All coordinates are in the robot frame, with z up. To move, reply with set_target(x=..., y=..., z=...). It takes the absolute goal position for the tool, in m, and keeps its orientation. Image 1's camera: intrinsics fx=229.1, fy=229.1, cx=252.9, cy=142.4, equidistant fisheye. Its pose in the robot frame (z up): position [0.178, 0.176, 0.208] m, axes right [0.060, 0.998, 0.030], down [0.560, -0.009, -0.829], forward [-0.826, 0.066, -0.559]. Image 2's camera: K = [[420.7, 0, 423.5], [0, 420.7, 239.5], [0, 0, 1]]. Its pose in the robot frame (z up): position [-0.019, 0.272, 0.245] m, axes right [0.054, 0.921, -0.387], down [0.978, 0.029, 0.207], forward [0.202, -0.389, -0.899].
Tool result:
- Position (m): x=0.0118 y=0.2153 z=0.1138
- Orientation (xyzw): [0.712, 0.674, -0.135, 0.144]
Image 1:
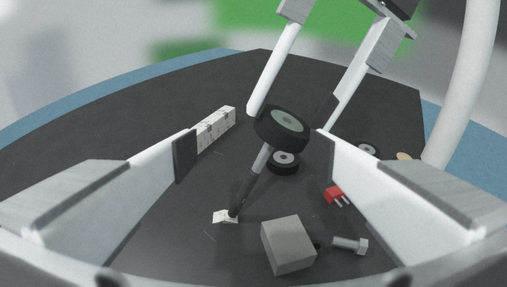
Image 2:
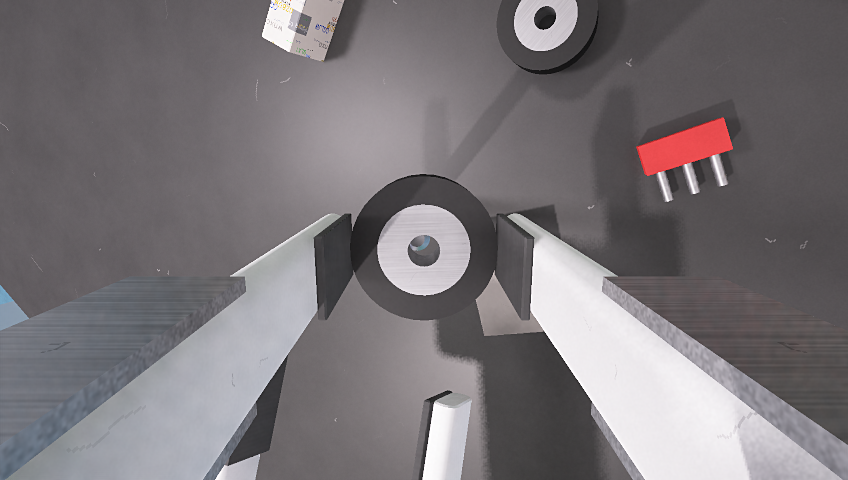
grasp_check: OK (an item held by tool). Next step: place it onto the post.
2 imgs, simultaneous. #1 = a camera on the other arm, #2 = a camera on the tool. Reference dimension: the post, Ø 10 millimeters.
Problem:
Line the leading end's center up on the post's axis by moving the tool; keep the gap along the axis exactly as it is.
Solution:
set_target(x=0.0114, y=0.2126, z=0.1148)
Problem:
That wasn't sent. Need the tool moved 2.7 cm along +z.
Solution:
set_target(x=0.0118, y=0.2153, z=0.1408)
